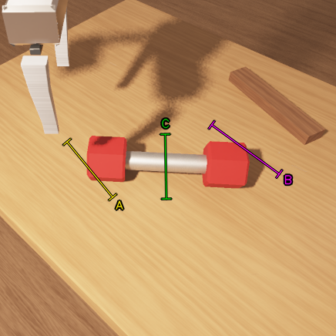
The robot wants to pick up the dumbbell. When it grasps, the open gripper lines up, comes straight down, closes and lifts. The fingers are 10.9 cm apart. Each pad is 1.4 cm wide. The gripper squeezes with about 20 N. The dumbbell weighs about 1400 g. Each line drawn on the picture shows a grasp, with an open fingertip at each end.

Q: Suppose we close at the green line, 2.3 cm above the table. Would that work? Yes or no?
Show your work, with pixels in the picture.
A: Open fingertips: [166, 198] and [165, 134]
Way in: clear.
The fingers overlap it by 1.5 cm from their tips.
Width at the pads: 2.3 cm
Once gripped, the pads press on it head-on.
Weight: about 1400 g
Center of mass: [165, 162], 0.1 cm horizontally from the middle of where it's gripped
The pads can hold that.
Answer: Yes
